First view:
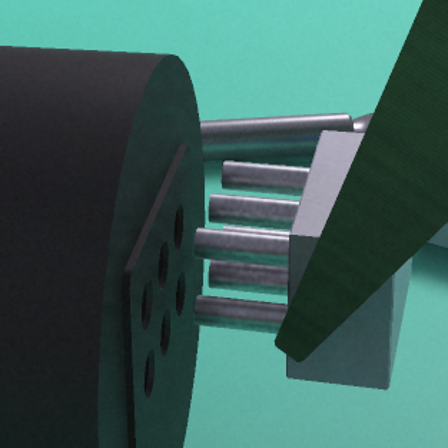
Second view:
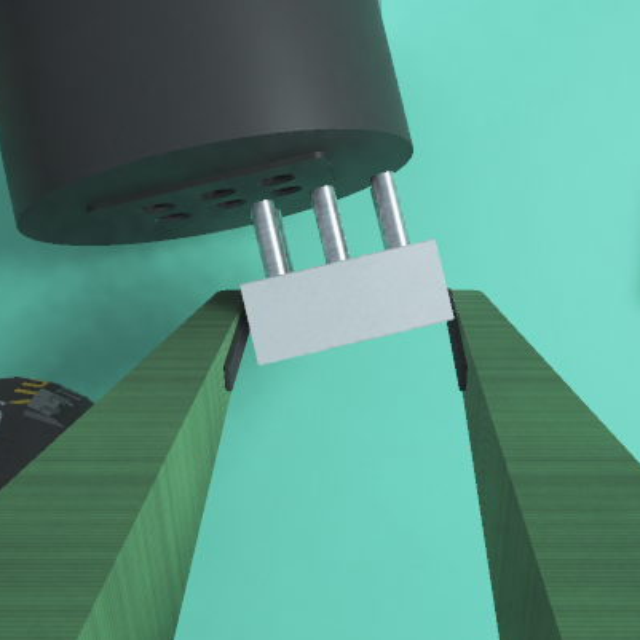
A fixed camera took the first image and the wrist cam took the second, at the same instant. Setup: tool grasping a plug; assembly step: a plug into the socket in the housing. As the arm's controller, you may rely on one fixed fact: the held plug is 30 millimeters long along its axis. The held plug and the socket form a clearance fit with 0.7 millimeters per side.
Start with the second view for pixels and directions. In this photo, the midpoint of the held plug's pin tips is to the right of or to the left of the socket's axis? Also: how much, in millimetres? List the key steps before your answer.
Leading end at (323, 194), socket at (223, 199)
Gap along the axis ≈ 3.5 mm
Pushed straight in, it lands at (319, 177)
Its miss has a component of 98.5 px right
Scale that way ≈ 4.99 px/mm
Offset = 98.5 / 4.99 = 19.7 mm
So: Right, 19.7 mm
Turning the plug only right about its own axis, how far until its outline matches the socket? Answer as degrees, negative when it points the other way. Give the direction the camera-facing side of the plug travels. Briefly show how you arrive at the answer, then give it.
Across its leading end, its midline runs from (257, 209) to (389, 179)
Matched to the socket, that would run from (257, 209) to (389, 178)
So it's rolled about 1° right
So: -1
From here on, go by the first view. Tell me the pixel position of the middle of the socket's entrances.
(164, 298)
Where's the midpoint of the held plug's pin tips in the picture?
(210, 240)
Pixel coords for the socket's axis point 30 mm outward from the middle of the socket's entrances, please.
(365, 317)
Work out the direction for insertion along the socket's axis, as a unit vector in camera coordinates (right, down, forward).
[-0.94, -0.06, 0.33]
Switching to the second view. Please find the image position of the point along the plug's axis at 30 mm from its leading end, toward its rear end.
(357, 339)
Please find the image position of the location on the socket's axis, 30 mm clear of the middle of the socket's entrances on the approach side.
(256, 345)
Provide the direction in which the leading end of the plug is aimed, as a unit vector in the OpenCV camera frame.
[-0.23, -0.97, 0.04]
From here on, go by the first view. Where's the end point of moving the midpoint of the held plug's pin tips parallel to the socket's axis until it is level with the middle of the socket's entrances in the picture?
(189, 238)
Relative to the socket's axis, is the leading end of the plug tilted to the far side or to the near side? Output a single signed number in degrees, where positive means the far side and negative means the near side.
-1
